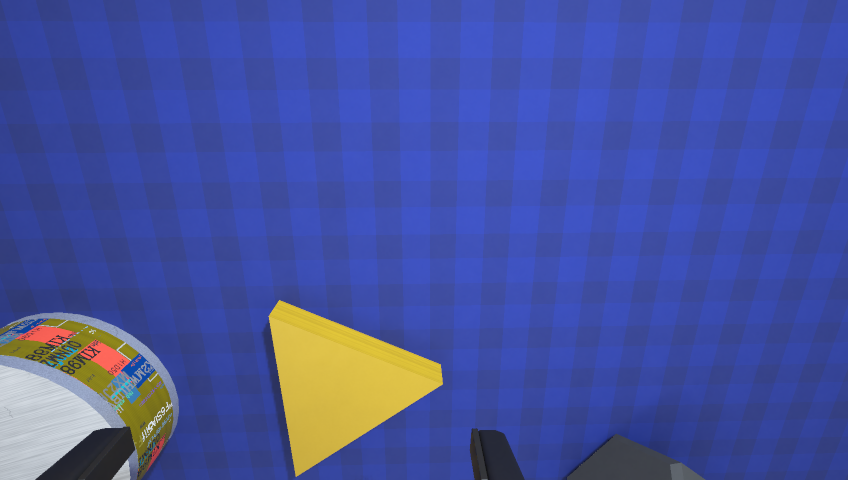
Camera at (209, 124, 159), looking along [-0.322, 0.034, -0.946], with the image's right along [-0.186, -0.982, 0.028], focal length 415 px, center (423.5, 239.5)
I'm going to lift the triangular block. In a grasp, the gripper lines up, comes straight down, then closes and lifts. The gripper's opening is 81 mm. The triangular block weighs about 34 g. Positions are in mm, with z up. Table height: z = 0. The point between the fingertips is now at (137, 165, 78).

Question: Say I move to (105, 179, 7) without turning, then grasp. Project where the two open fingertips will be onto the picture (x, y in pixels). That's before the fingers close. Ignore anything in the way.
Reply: (239, 373) and (428, 375)

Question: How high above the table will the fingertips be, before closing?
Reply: 7 mm

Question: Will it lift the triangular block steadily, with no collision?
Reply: No.
